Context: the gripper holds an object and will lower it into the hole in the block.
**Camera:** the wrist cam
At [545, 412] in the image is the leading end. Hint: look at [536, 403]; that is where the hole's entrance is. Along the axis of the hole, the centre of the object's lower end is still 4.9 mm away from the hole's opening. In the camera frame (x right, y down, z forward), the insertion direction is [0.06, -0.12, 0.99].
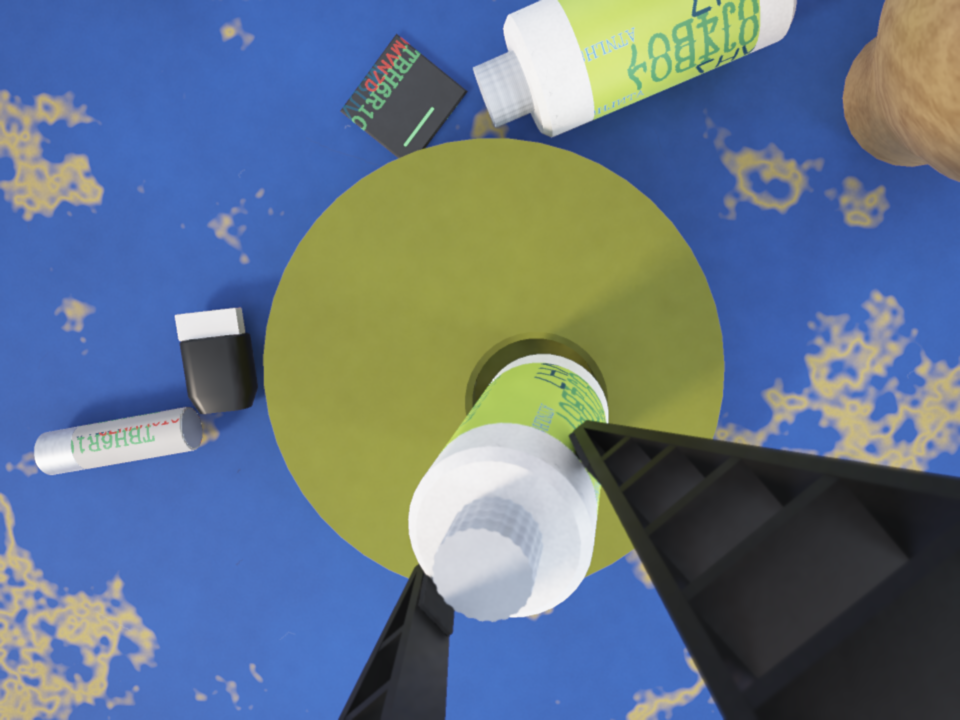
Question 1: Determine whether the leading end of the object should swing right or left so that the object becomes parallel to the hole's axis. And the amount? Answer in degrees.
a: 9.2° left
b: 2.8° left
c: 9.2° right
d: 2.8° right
a

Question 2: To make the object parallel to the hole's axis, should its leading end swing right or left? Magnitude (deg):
9.2° left

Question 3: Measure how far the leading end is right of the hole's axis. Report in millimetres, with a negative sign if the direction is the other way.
2.6

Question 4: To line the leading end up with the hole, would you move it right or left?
left

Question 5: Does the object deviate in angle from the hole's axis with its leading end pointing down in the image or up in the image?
up

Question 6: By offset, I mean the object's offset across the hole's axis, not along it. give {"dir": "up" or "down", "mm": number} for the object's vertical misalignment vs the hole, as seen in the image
{"dir": "down", "mm": 1.7}
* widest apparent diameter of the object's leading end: 110 px
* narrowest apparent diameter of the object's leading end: 102 px
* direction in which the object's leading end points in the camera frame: [0.22, -0.25, 0.94]
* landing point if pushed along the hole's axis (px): [545, 409]
